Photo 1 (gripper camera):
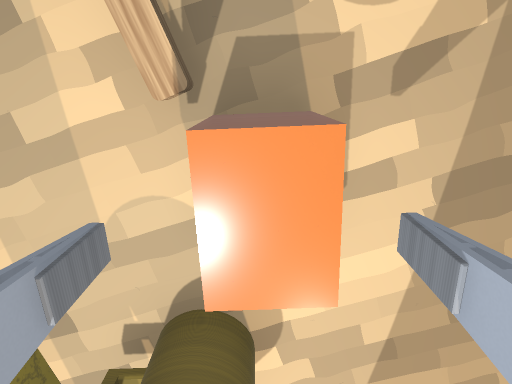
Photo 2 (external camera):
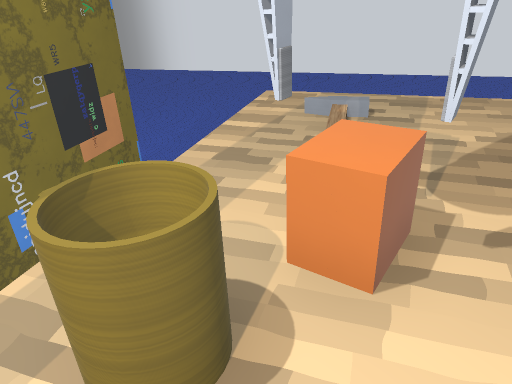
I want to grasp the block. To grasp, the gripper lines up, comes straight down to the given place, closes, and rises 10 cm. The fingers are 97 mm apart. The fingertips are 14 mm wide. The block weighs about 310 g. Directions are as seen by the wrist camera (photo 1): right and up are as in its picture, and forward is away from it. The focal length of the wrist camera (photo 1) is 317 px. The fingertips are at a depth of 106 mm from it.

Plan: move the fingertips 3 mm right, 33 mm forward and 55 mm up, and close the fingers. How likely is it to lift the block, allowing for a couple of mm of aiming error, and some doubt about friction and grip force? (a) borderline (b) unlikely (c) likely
b
